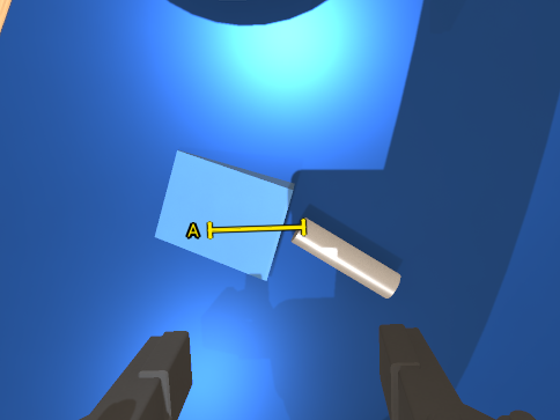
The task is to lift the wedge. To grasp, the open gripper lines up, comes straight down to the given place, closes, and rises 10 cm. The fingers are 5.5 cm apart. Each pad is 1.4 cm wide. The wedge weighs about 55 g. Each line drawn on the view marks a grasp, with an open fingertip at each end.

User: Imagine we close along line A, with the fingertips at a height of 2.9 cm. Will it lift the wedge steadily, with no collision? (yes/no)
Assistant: no
